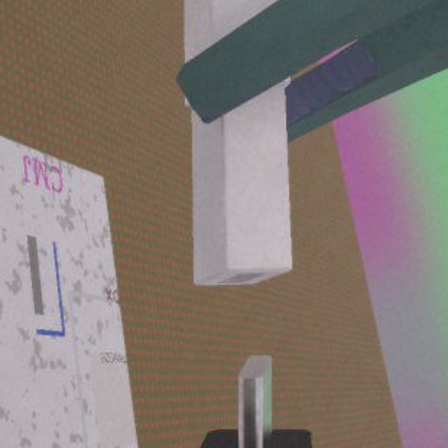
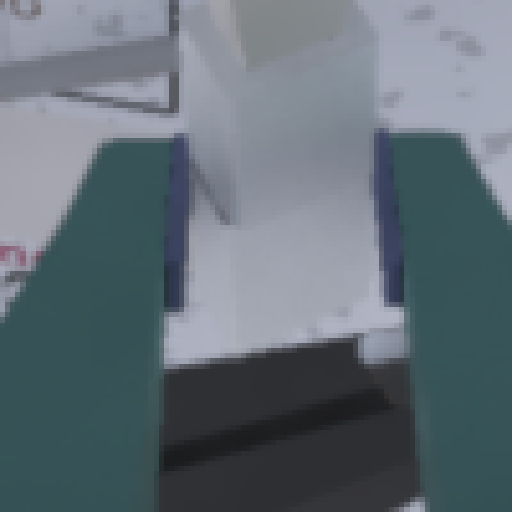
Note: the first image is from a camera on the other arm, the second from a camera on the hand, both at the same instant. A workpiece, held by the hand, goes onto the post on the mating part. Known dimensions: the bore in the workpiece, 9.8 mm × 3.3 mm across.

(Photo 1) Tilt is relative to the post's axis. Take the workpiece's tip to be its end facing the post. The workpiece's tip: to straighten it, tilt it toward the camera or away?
Away, by 17°.
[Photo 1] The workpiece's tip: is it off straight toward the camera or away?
Toward, by 17°.
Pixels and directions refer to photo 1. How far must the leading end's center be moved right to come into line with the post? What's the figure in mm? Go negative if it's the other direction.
1.6
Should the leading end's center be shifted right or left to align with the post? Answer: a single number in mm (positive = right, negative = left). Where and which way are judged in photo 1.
1.6
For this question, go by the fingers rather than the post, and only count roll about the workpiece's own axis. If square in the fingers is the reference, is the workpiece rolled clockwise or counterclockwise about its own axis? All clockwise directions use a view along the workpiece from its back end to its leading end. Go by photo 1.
counterclockwise
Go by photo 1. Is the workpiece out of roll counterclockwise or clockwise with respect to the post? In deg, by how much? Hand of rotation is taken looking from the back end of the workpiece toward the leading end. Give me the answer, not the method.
26 degrees counterclockwise
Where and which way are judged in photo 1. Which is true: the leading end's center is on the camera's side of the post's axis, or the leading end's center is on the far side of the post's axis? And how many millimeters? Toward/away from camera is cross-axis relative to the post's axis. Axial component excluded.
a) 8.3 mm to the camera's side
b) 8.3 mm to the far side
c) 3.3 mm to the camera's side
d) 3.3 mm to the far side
a
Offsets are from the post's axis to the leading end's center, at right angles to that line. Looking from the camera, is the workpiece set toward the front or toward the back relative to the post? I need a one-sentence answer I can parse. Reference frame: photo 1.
It is set toward the front.
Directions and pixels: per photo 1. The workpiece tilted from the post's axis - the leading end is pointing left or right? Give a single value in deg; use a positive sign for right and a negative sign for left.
1
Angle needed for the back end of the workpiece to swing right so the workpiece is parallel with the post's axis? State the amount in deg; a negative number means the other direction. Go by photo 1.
1
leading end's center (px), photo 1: (241, 278)
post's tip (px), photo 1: (255, 366)
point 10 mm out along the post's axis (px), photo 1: (255, 286)
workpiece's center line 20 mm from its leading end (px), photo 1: (236, 111)
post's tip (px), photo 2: (407, 341)
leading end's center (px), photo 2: (284, 296)
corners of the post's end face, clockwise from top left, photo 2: (359, 335), (454, 319), (456, 348), (361, 363)
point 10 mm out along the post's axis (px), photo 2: (380, 297)
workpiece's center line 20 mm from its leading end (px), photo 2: (281, 175)
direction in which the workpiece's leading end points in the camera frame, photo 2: [0.00, 0.59, 0.81]
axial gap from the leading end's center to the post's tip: 12.7 mm
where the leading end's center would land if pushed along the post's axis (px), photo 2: (323, 352)
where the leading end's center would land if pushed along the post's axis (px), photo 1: (241, 388)
